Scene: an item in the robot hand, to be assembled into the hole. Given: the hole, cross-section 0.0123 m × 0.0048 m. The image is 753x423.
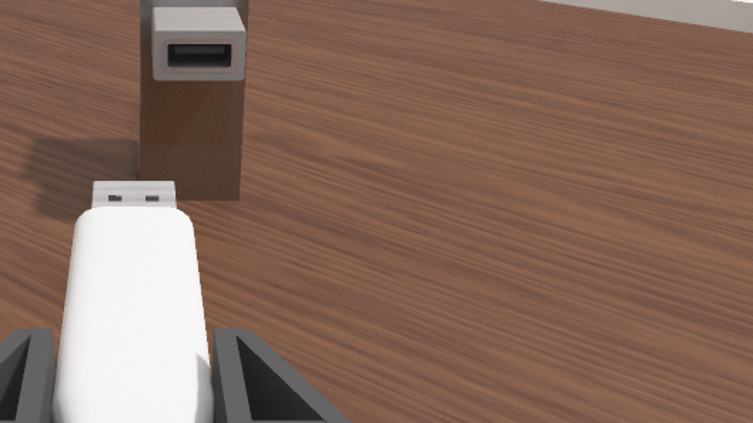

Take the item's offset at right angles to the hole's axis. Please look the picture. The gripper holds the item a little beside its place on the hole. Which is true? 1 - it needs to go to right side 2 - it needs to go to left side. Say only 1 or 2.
1

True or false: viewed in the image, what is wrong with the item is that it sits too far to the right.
False

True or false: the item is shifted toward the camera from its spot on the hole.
False

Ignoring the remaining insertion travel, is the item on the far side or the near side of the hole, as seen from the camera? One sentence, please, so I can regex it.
It is on the far side.
